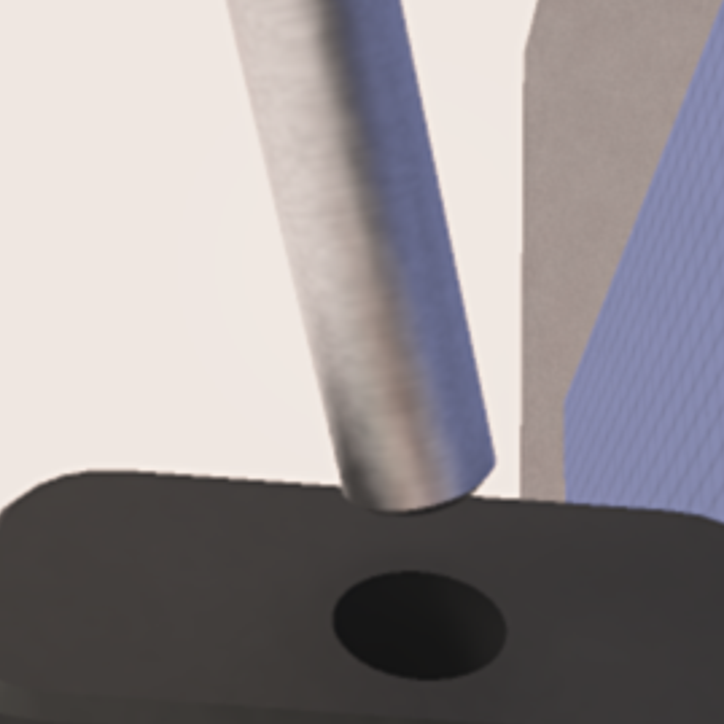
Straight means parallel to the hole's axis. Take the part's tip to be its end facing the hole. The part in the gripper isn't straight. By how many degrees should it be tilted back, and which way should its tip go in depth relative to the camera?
6°, tip away from the camera

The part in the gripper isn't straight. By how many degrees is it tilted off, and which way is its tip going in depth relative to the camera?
6°, tip toward the camera

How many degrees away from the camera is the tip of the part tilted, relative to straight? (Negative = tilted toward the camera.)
-6°

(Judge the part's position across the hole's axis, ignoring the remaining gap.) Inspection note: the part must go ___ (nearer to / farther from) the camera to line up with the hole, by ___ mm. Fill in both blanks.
Nearer to, 5.2 mm

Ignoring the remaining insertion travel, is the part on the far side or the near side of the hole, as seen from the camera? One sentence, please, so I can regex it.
It is on the far side.

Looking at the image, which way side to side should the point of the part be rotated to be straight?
Left
